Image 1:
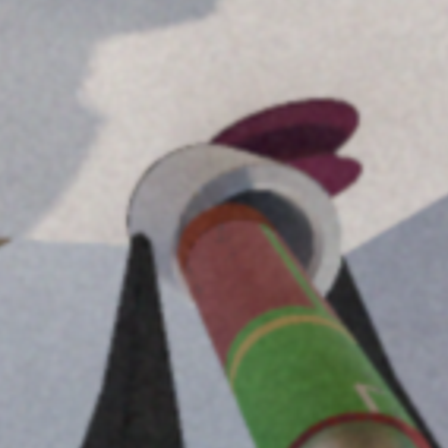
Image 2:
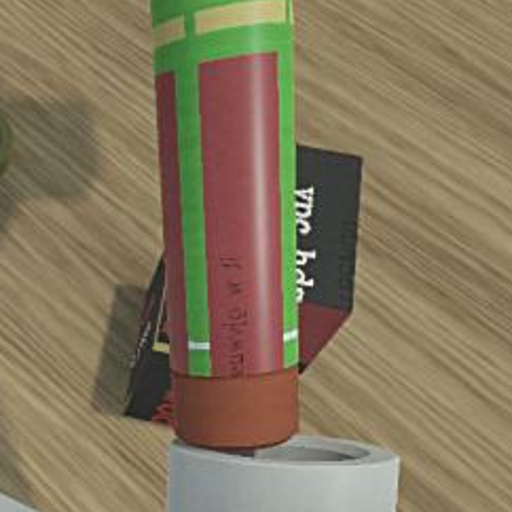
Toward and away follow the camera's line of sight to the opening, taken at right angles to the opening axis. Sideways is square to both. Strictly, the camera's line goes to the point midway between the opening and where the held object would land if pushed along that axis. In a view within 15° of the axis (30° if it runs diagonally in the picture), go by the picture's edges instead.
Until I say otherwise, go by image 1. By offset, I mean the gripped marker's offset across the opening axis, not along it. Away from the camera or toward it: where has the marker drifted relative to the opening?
Toward it
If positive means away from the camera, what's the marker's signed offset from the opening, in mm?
-5.4 mm
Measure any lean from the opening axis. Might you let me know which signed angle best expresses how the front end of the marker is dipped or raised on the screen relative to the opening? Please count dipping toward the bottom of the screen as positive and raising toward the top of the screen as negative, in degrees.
-10°
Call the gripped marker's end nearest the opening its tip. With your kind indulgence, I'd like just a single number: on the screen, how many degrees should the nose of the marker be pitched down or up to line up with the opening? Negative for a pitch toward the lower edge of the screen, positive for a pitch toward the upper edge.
-10°
